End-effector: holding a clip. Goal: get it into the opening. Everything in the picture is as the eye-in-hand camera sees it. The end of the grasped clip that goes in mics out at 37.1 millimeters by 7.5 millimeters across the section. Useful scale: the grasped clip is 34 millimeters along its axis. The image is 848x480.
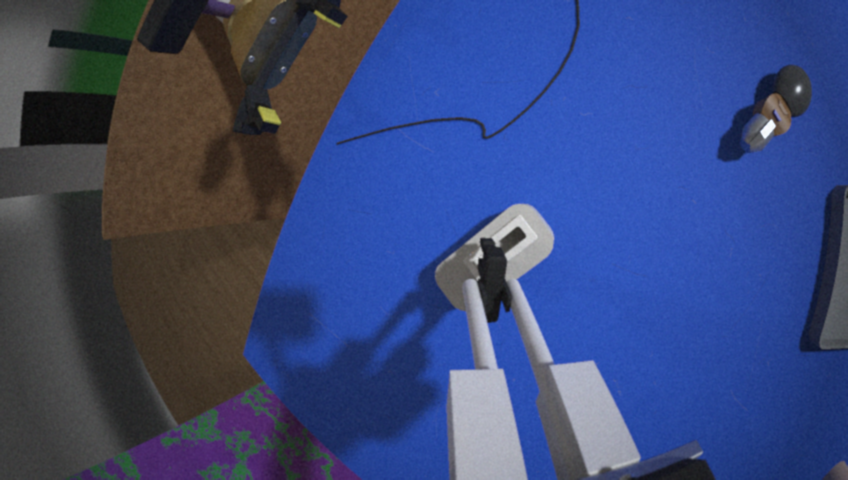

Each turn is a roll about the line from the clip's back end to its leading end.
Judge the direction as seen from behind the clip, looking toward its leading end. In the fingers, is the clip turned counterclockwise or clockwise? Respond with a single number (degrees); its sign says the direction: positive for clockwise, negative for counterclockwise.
0
